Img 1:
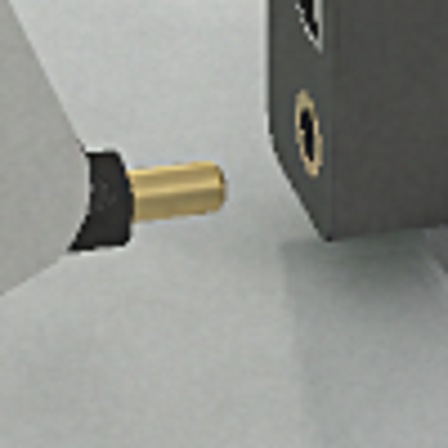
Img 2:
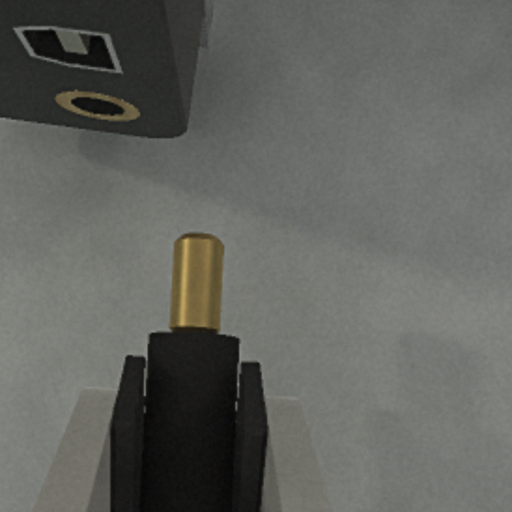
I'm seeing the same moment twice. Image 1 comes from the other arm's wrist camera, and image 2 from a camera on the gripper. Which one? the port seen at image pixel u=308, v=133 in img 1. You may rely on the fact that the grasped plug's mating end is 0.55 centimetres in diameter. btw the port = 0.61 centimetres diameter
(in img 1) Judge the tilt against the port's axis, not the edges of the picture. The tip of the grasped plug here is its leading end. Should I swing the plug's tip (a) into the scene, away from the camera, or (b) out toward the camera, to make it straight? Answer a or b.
b
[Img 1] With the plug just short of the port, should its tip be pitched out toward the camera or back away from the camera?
Out toward the camera
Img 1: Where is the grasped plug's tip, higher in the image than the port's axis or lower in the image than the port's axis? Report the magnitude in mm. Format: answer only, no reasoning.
Lower, 4.3 mm
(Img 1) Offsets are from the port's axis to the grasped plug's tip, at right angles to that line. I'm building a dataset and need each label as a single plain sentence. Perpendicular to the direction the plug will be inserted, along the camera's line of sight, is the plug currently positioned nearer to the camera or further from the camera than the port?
It is positioned nearer to the camera.
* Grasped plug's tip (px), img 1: (220, 185)
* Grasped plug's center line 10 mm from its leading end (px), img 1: (127, 197)
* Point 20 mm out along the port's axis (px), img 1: (129, 156)
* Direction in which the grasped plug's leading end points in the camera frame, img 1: [0.92, -0.10, 0.38]
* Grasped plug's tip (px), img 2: (199, 236)
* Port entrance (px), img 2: (97, 106)
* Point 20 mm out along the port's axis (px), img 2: (72, 283)
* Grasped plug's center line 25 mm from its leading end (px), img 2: (187, 466)
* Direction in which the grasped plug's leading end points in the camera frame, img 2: [0.05, -1.00, 0.05]
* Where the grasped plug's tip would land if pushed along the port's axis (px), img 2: (216, 115)
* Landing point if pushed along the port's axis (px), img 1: (343, 169)
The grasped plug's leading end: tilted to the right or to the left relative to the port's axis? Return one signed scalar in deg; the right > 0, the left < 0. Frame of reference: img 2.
-5
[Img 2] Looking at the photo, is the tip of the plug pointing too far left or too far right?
It's pointing too far left.
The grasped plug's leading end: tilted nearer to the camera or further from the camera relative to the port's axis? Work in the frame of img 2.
Further
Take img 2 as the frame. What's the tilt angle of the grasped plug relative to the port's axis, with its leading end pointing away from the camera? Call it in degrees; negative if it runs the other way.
4
